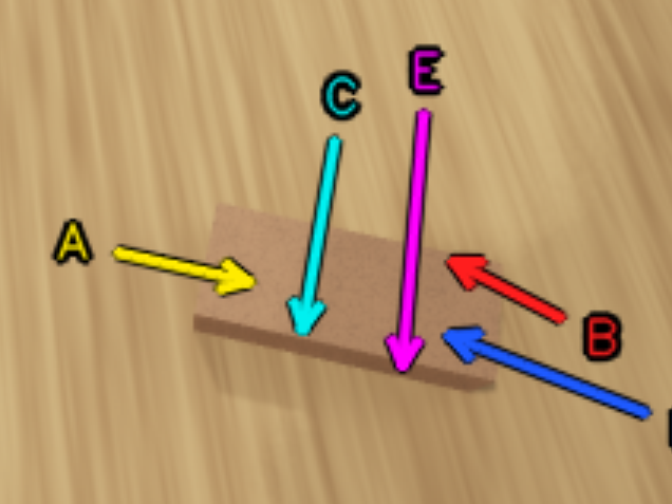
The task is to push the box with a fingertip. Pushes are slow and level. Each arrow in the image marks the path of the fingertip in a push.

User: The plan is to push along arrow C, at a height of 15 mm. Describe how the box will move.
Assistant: It slides, and turns counterclockwise by about 45° (seen from above).
